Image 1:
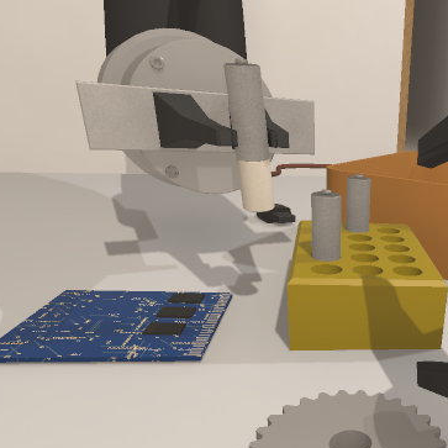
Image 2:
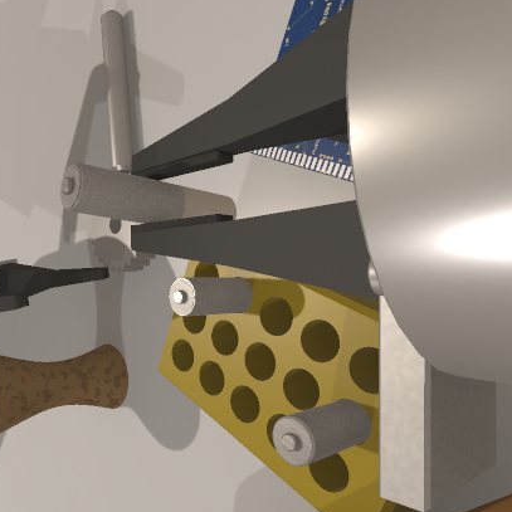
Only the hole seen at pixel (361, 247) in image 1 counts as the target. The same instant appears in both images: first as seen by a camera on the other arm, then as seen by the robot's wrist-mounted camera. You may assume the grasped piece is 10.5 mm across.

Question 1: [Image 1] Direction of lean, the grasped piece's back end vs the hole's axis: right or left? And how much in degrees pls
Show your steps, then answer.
Tip at [259, 207]
30 mm back along its center line: [247, 114]
If it were straight, that would be at [253, 114]
The difference has a component of 4.2 px left
At about 3.3 px/mm, that's 4.2 / 3.3 = 1.3 mm
Its back end leans asin(1.3 / 30) = 2° that way, so its tip points right
Answer: 2° left
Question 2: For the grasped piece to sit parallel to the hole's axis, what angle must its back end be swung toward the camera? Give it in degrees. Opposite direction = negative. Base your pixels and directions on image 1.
-6
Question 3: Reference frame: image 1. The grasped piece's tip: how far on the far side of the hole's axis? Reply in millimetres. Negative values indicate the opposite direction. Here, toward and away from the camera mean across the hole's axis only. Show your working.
Image 1: tip at [259, 207], hole at [361, 247]
Image 2: tip at [223, 216], hole at [259, 361]
Let g be the gap along the axis, d the offset away from image 1's camera, and s the offset to the right in image 1
s ≈ -37.7 mm
In image 1 it looks 11.7 mm out along the axis: 0.96 g + 0.28 d + 0.03 s = 11.7
In image 2 it looks 1.4 mm out along the axis: 0.63 g - 0.62 d + 0.46 s = 1.4
Solving: g = 17.1 mm, d = -12.8 mm
Answer: -12.8
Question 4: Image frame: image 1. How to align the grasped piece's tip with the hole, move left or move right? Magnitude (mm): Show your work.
Tip at [259, 207], hole at [361, 247]
Gap along the axis ≈ 16.9 mm
Pushed straight in, it lands at [262, 254]
Its miss has a component of 99.8 px left
Scale that way ≈ 2.65 px/mm
Offset = 99.8 / 2.65 = 37.7 mm
Answer: 37.7 mm right
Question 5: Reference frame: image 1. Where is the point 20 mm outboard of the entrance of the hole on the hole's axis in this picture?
[363, 197]
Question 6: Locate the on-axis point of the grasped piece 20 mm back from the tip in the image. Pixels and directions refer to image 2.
[161, 204]
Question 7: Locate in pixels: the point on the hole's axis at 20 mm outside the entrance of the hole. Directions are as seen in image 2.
[210, 369]
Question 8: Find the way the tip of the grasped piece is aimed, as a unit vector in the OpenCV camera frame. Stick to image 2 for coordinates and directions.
[0.84, 0.08, 0.54]
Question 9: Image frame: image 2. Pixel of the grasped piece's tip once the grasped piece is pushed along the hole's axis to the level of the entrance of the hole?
[264, 220]
